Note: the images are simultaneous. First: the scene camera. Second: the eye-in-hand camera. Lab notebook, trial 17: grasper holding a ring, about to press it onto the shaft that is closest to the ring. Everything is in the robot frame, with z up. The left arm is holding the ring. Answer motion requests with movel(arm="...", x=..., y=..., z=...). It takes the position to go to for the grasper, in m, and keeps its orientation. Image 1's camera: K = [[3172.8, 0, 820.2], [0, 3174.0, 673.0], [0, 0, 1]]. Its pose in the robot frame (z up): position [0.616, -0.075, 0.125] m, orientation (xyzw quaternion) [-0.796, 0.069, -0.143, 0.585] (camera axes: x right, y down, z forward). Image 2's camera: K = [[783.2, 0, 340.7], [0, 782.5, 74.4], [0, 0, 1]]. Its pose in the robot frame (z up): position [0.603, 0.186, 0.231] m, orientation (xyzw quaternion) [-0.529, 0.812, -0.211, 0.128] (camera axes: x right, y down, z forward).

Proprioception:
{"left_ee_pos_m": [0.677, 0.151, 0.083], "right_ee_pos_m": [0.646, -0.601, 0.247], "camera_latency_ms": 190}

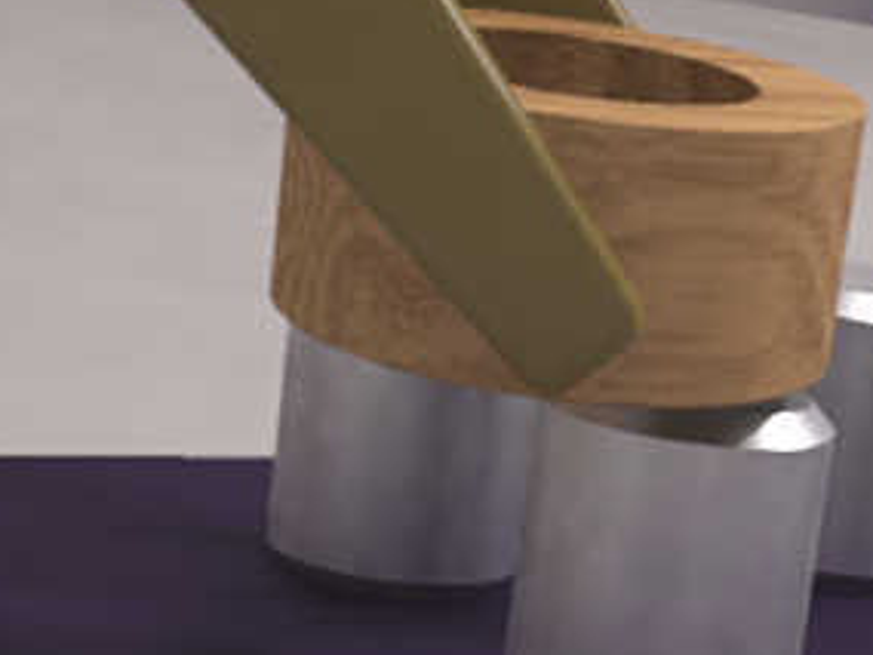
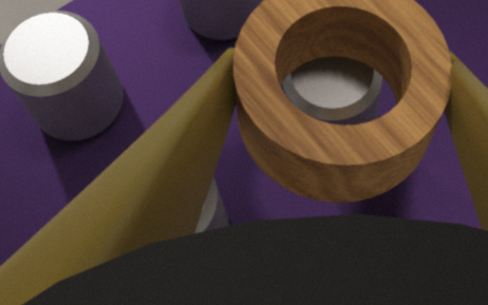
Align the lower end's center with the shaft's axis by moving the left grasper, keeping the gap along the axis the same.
movel(arm="left", x=0.687, y=0.147, z=0.083)
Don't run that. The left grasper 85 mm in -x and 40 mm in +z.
movel(arm="left", x=0.592, y=0.151, z=0.123)
